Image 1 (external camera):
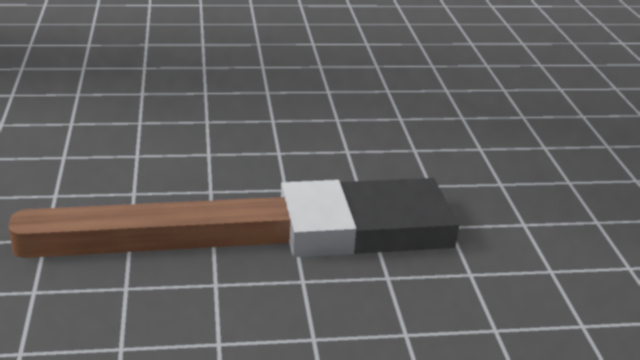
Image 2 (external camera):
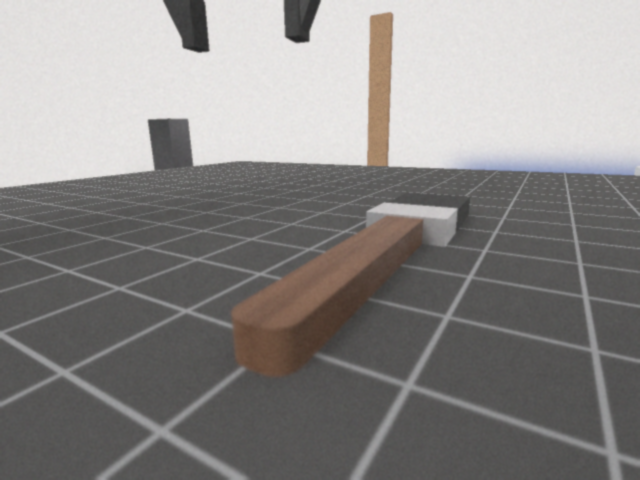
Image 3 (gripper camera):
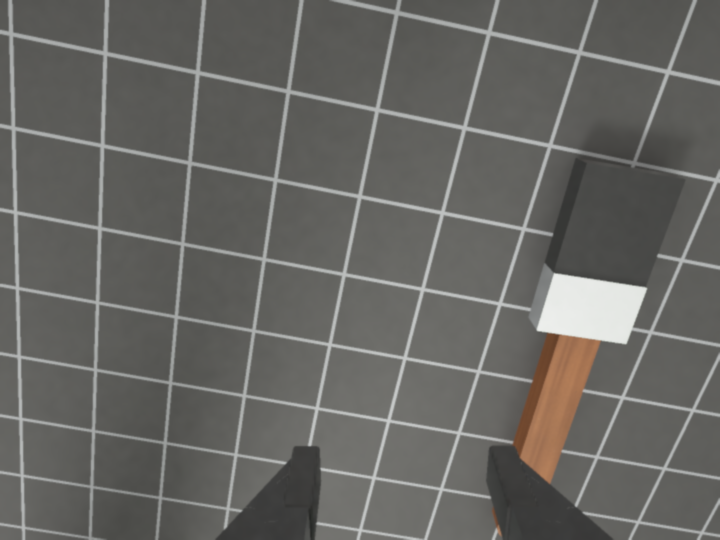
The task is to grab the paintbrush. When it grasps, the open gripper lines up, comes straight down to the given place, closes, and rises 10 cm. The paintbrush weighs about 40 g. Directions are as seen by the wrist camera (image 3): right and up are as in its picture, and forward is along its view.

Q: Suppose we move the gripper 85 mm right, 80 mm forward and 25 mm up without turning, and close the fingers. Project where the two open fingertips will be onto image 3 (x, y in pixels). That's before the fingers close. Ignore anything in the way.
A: (529, 341) and (640, 340)

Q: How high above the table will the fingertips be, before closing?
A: 8 mm

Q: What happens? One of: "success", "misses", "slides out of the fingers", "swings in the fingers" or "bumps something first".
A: success
